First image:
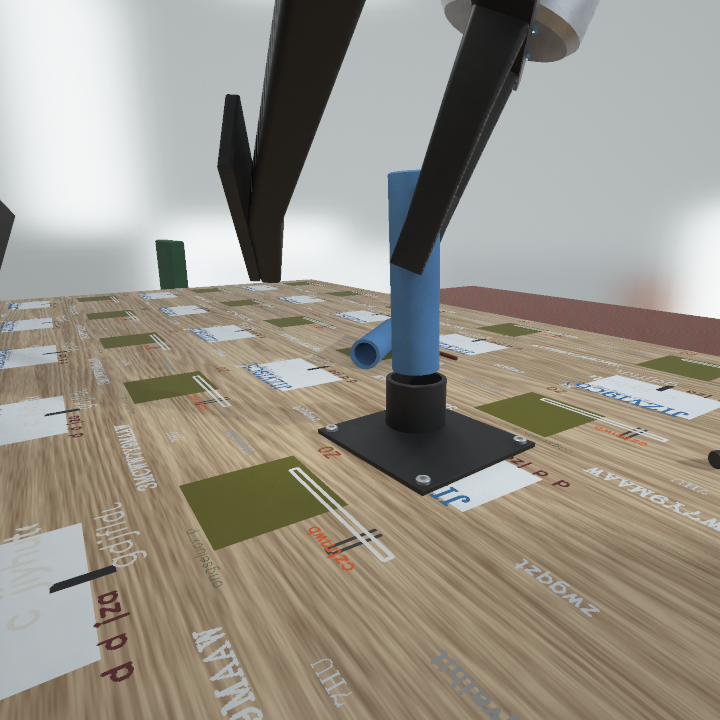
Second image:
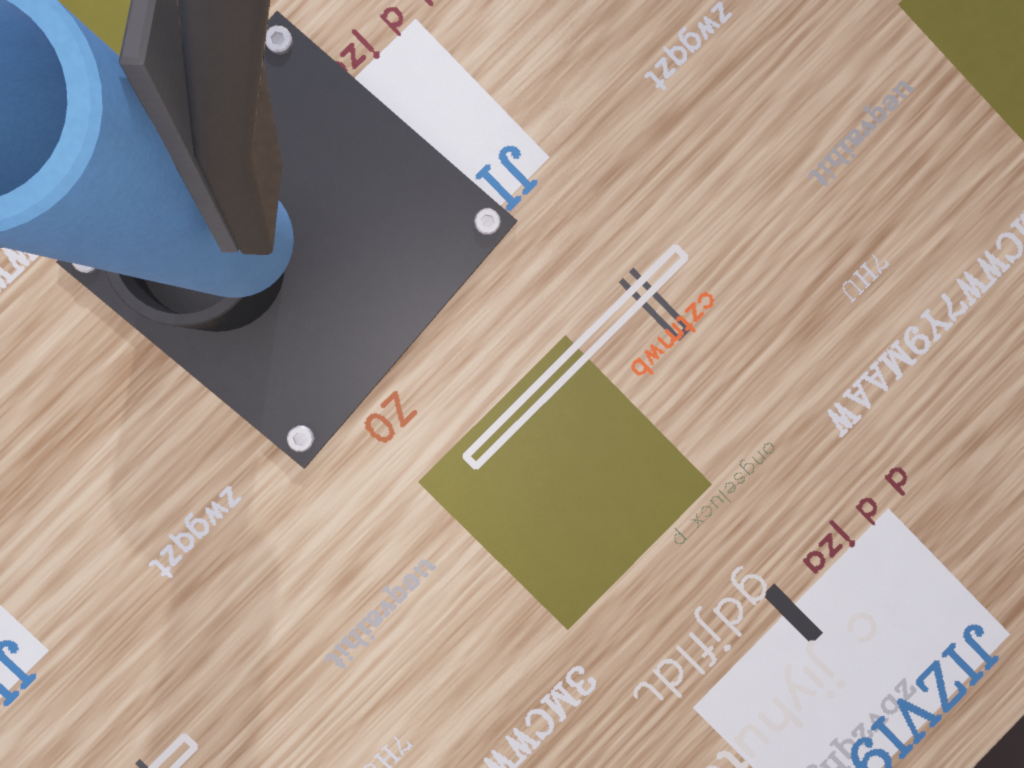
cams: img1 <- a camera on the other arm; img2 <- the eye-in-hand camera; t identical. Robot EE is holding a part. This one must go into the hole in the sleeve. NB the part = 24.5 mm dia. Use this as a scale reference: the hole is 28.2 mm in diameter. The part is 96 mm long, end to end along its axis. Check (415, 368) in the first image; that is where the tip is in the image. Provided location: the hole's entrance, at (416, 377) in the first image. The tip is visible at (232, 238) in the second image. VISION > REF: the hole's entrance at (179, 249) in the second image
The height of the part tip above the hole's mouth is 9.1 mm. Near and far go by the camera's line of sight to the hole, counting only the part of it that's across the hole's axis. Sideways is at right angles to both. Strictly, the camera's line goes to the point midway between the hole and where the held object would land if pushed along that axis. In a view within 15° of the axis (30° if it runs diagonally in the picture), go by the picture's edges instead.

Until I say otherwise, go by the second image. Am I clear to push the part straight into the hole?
Not yet. Shift the part 0.007 m down in the image and 0.012 m away from the camera. Then guide it straight in.
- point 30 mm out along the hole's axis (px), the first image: (417, 323)
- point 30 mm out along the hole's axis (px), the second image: (121, 224)
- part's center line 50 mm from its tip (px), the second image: (144, 192)
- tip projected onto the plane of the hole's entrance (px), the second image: (244, 244)
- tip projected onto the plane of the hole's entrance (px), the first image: (415, 384)

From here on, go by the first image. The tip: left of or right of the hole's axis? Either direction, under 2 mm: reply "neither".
neither
